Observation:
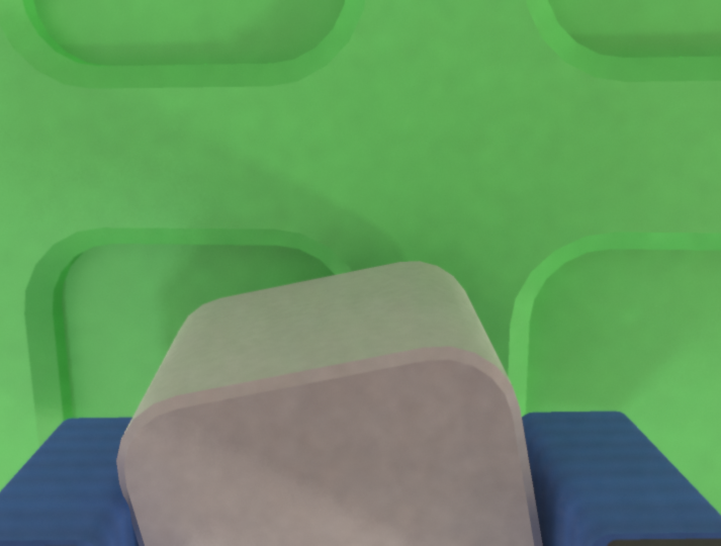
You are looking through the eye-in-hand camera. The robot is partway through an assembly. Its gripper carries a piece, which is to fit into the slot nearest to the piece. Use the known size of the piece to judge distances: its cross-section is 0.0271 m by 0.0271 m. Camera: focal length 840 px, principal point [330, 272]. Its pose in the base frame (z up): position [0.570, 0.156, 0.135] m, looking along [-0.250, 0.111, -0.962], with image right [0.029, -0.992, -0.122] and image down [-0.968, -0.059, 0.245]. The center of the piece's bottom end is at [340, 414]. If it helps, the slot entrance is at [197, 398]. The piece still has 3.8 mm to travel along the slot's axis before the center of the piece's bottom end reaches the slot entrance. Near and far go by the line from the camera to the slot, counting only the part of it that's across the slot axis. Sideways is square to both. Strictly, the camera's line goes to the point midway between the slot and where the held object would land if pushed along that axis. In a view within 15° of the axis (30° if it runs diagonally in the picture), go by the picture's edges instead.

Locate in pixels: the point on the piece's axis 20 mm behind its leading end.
[341, 537]

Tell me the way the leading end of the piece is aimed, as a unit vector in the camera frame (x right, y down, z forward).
[0.01, -0.27, 0.96]

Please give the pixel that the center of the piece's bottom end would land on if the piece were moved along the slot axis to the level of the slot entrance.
[344, 398]

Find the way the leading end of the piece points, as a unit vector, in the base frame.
[0.02, 0.12, -0.99]

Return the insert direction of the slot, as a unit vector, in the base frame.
[0.00, 0.00, -1.00]

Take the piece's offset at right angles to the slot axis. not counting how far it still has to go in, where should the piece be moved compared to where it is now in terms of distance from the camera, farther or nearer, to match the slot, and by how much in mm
farther, 7 mm

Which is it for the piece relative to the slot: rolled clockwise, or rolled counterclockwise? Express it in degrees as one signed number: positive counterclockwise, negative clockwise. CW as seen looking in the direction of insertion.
+11

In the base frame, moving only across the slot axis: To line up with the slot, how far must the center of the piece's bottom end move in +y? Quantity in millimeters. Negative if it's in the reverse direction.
+15

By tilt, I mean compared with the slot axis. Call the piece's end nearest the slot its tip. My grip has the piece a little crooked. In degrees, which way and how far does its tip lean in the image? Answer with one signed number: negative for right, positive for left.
7°

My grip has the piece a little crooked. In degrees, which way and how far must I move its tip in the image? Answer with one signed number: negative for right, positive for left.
-7°

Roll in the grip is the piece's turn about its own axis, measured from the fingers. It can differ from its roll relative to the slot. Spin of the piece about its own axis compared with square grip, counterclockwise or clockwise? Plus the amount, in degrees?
Counterclockwise, 11°
